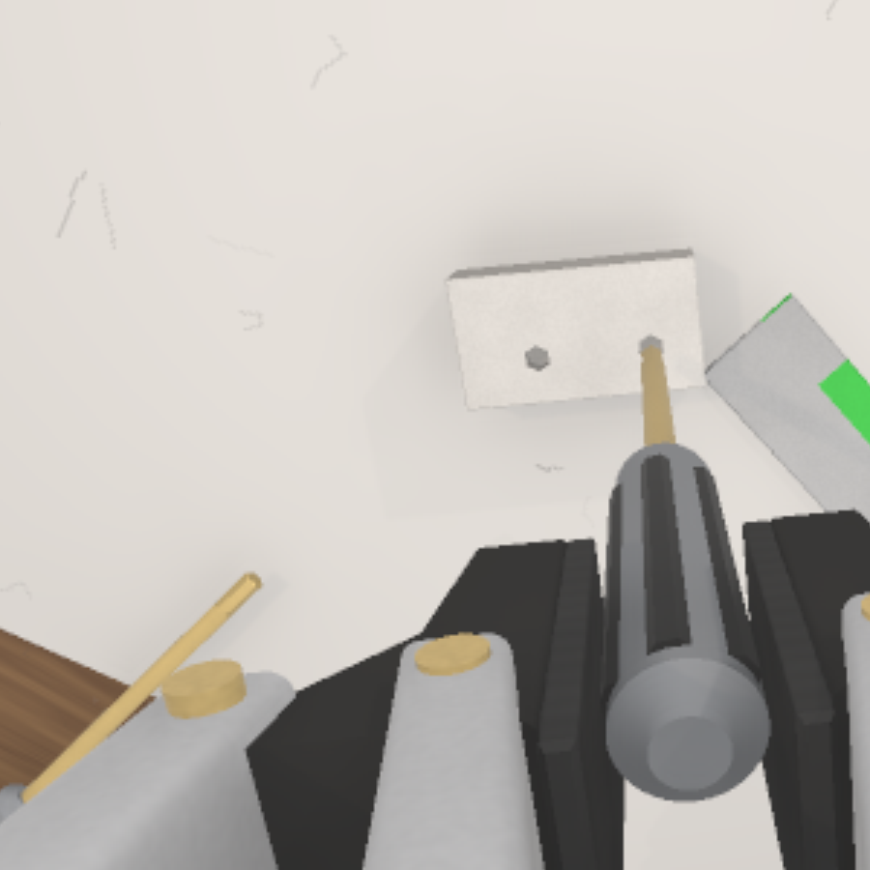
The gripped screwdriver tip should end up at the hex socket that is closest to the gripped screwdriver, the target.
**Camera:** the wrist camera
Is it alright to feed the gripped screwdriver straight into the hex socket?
Yes. It's lined up and straight, so slide it straight in.
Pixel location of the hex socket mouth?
(651, 347)
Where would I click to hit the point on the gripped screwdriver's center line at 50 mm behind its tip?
(658, 422)
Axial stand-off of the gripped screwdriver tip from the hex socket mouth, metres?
Hard to tell when looking along the axis: about 0.0000 to 0.0230 m. A look from the side would help.
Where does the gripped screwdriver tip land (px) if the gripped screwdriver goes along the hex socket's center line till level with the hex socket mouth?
(650, 347)
